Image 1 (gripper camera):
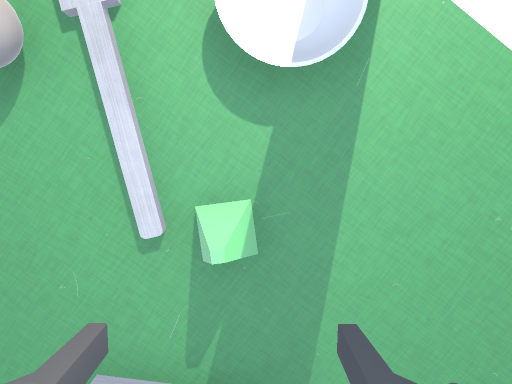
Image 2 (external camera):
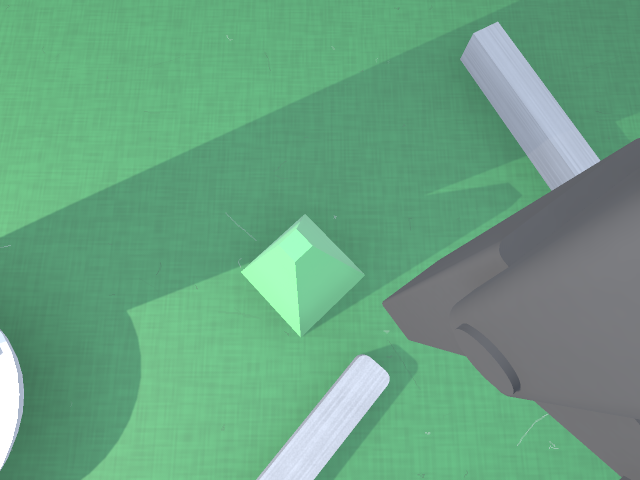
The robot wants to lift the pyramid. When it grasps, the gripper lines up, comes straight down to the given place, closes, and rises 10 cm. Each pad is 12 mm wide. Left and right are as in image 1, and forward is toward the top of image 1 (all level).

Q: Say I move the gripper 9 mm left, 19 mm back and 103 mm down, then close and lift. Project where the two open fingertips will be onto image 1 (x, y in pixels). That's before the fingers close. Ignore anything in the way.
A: [162, 280] and [284, 281]

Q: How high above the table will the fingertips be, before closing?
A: 47 mm

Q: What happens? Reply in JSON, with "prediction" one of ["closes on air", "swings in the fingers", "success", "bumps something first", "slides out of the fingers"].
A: {"prediction": "closes on air"}

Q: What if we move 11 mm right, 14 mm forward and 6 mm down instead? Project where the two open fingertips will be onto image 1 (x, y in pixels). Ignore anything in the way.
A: [142, 294] and [362, 294]

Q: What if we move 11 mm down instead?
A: [120, 322] and [330, 323]
